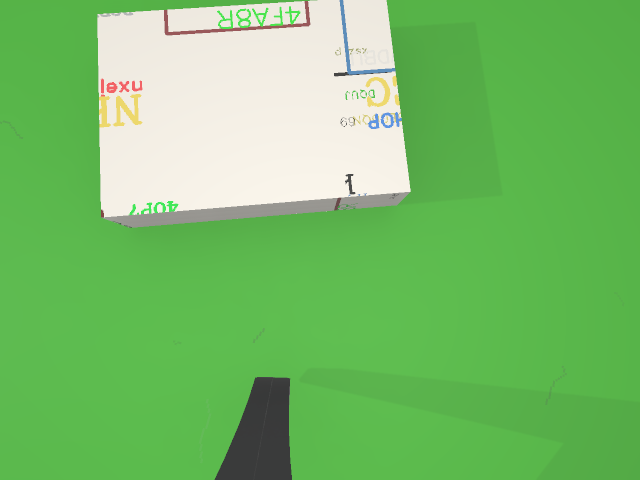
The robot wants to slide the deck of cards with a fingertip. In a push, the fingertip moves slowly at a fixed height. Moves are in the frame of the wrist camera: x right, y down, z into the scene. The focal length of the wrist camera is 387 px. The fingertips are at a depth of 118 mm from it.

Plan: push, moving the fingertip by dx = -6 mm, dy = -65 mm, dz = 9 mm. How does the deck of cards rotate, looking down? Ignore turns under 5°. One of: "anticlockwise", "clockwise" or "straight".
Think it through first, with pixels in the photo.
The push goes from [273, 382] to [258, 174].
In the photo, it goes mostly up.
The center of mass is at [254, 114].
The push's line passes through the center of mass.
Pushing up, through the center of mass, slides it with almost no turn.
Answer: straight
